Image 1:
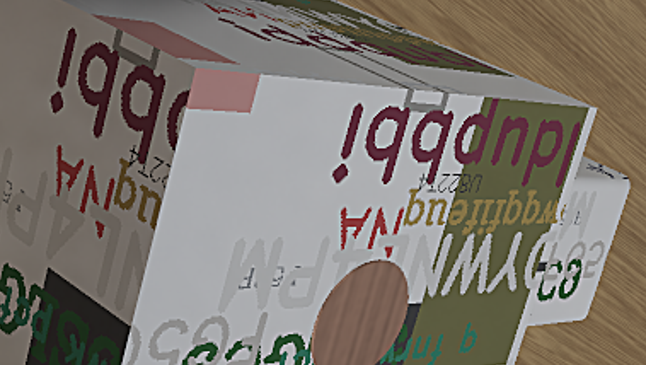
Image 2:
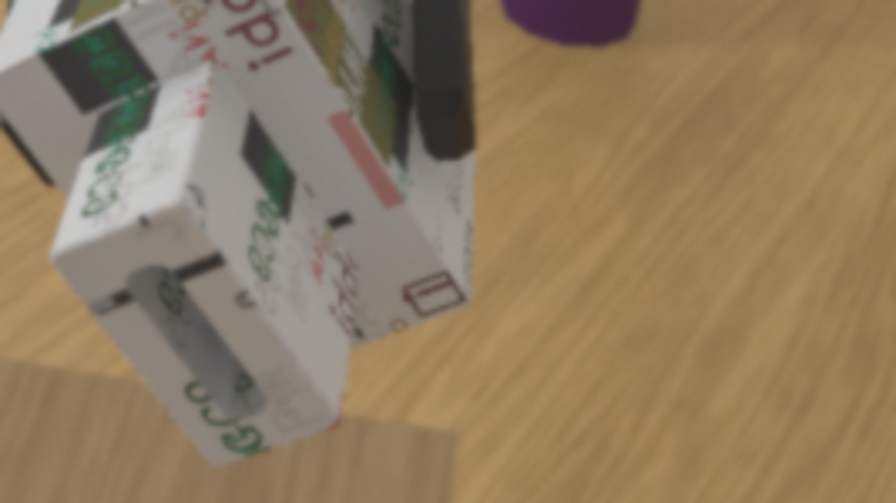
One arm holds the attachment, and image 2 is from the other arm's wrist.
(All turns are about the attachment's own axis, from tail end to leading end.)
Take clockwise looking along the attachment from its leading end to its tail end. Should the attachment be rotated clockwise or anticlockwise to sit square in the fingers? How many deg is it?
clockwise, 21 deg

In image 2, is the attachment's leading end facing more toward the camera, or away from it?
toward
